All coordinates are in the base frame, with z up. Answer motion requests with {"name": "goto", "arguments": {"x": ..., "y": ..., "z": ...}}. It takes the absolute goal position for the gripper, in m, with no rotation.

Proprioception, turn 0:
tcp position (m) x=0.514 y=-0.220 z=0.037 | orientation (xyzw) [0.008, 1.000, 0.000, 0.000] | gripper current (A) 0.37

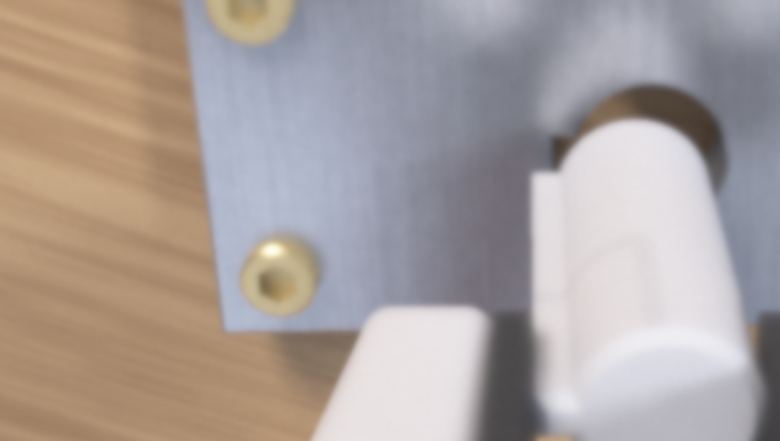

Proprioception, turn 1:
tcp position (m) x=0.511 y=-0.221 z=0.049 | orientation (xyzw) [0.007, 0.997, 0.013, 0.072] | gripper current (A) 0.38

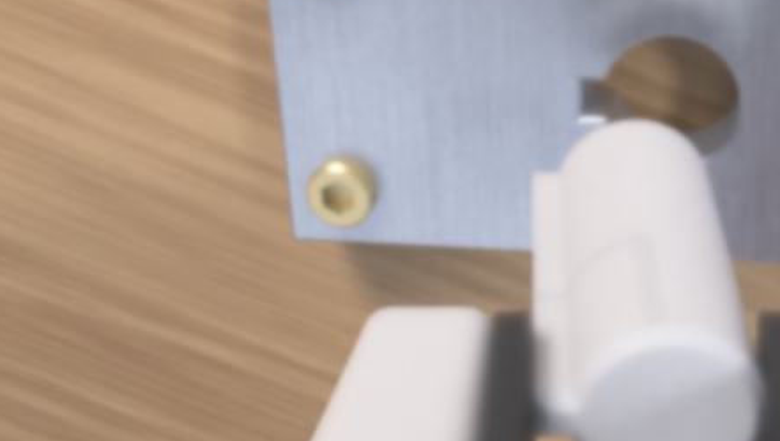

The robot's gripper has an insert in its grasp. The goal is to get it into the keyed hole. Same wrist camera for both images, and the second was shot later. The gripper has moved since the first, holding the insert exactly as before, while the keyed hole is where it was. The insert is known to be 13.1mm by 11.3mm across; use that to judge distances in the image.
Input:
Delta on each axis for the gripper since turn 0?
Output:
x=-0.003 y=-0.001 z=0.012

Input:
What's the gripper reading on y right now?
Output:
-0.221

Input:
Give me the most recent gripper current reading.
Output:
0.38 A

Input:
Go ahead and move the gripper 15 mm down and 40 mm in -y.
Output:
{"name": "goto", "arguments": {"x": 0.511, "y": -0.261, "z": 0.034}}
